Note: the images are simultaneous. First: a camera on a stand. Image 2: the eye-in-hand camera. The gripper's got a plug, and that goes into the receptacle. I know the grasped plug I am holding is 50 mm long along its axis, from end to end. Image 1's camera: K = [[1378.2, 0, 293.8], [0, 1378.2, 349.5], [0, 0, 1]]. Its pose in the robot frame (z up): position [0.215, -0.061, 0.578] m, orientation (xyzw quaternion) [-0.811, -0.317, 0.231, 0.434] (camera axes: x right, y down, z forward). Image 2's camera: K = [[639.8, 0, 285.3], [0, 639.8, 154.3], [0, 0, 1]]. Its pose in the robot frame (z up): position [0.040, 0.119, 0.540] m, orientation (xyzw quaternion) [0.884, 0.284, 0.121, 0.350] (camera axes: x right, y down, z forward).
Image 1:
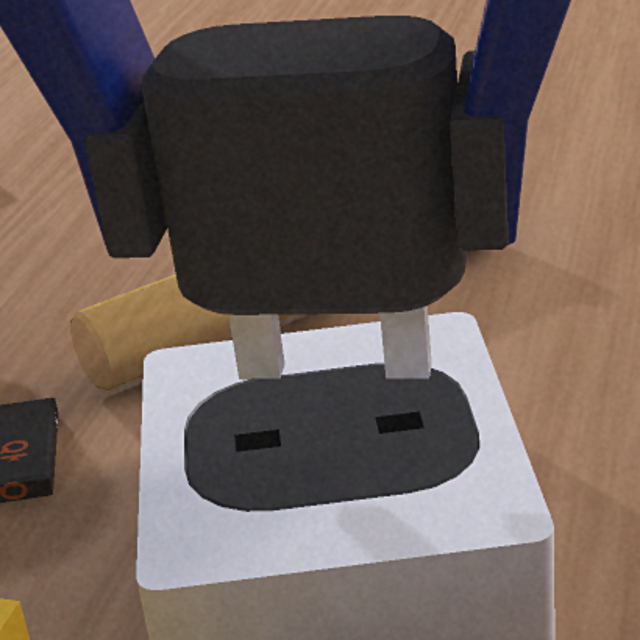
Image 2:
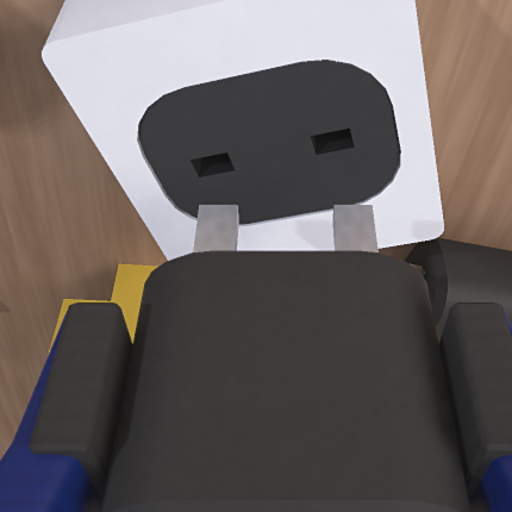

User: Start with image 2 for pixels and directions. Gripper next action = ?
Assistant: Turn the plug 14° counterclockwise, as seen from its back end. Move the plug 2.3 mm left and 1.9 mm toward the camera. Then push it straight in.
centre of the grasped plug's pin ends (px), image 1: [335, 374]
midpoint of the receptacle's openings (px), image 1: [328, 431]
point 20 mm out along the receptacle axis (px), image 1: [316, 319]
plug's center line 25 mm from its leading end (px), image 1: [316, 222]
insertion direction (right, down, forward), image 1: [0.10, 0.85, 0.52]
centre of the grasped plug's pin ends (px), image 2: [285, 210]
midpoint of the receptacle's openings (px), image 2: [271, 153]
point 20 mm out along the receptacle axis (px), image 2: [271, 242]
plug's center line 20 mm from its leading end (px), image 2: [285, 315]
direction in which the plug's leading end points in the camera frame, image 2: [0.00, -0.69, 0.72]
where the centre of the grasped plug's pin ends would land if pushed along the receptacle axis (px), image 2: [284, 161]
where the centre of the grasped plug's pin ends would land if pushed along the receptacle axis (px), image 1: [341, 439]
